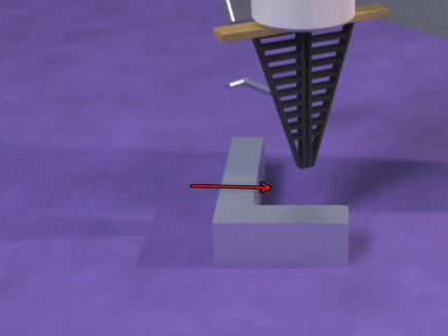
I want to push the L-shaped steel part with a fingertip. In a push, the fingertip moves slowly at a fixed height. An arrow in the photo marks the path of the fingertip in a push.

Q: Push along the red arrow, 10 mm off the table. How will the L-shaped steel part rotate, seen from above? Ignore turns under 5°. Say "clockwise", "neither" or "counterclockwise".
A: clockwise
